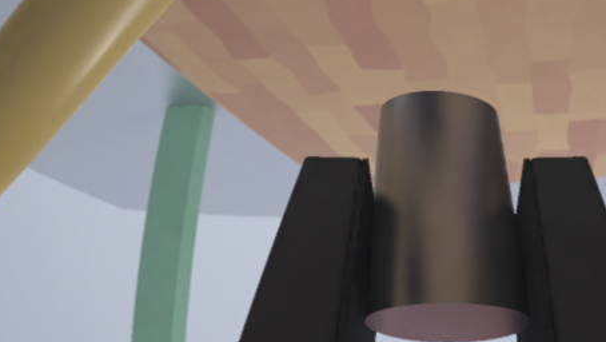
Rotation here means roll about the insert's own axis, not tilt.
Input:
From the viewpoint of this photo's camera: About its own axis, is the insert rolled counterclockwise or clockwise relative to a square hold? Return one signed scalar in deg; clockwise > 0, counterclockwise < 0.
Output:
6.5
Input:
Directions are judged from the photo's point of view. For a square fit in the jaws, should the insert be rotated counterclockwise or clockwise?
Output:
counterclockwise
